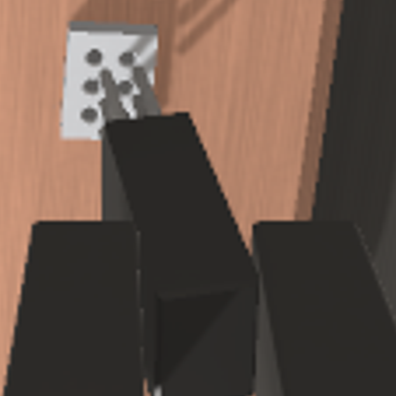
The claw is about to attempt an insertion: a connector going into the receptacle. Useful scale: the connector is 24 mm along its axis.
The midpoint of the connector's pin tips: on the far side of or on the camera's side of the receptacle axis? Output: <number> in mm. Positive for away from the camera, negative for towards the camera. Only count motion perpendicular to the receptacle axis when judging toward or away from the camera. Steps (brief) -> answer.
Tip at (121, 101), receptacle at (108, 87)
Gap along the axis ≈ 1.8 mm
Pushed straight in, it lands at (120, 88)
Its miss has a component of 1.4 px away from the camera
Scale that way ≈ 11.34 px/mm
Offset = 1.4 / 11.34 = 0.1 mm
Answer: +0.1
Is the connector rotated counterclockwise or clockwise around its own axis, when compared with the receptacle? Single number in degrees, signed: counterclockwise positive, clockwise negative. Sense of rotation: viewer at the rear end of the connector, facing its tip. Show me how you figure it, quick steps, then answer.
Across its tip, its midline runs from (100, 103) to (142, 98)
Matched to the receptacle, that would run from (100, 102) to (142, 100)
So it's rolled about 4° counterclockwise
Answer: +4
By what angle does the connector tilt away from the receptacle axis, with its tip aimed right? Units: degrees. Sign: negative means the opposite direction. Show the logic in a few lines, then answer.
Tip at (121, 101)
20 mm back along its center line: (189, 297)
If it were straight, that would be at (138, 294)
The difference has a component of 50.8 px right
At about 16.57 px/mm, that's 50.8 / 16.57 = 3.1 mm
Its rear end leans asin(3.1 / 20) = 9° that way, so its tip points left
Answer: -9
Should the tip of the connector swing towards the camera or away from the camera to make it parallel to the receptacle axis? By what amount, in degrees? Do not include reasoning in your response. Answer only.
away, 2°
